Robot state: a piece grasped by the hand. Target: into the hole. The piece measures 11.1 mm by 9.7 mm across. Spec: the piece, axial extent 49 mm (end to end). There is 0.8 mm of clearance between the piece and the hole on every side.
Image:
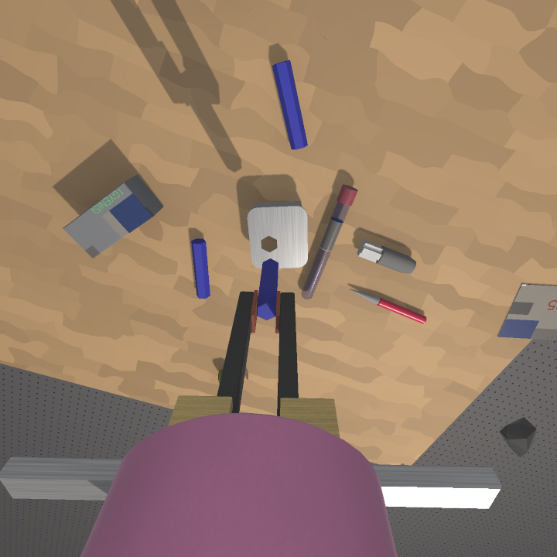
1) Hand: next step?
Turn the piece 4° anticlockwise, as seen from its back end. Move the piece 2 mm to the left and 1 mm away from the viewer. Then slide it straight in.
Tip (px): (270, 266)
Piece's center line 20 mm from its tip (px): (269, 282)
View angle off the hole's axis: 23°
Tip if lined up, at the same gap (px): (266, 266)
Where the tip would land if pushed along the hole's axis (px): (272, 243)
